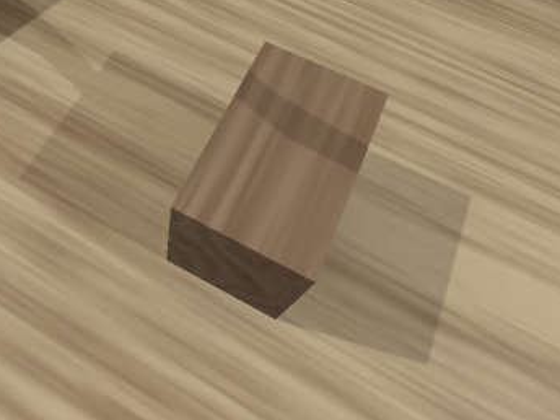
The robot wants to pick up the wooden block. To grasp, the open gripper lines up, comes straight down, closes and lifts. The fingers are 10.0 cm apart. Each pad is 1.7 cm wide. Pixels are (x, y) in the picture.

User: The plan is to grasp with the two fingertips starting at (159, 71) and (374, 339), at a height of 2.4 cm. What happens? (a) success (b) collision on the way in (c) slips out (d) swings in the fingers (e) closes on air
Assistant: a
